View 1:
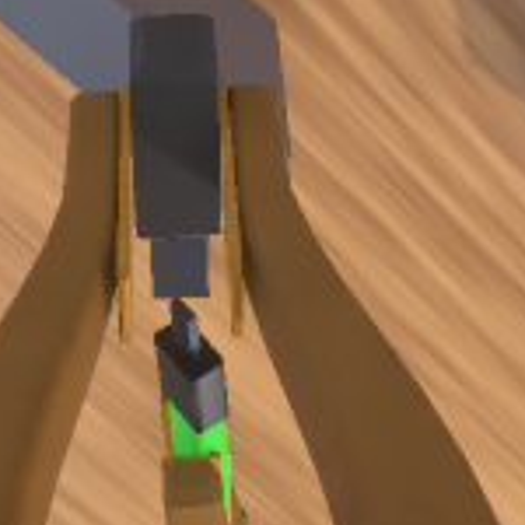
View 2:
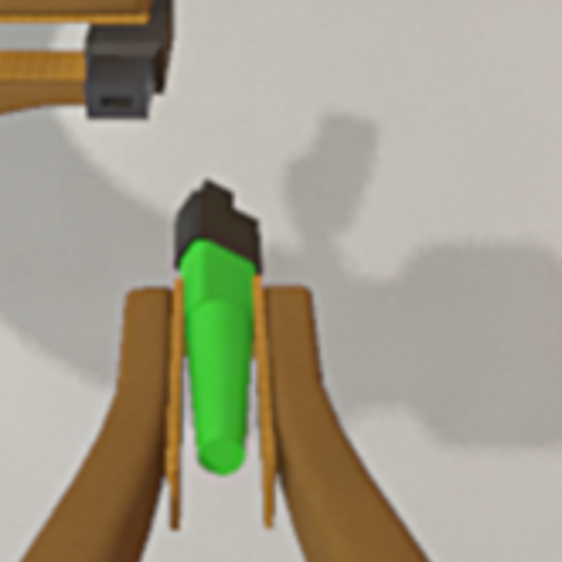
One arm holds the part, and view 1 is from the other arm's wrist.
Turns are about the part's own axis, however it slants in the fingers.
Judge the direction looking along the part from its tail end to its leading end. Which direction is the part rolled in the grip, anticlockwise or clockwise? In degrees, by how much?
clockwise, 32°
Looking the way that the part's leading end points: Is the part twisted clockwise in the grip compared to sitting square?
yes
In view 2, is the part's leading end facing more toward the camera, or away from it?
away
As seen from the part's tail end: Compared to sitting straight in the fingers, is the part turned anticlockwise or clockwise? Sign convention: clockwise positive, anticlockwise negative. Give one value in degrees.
32
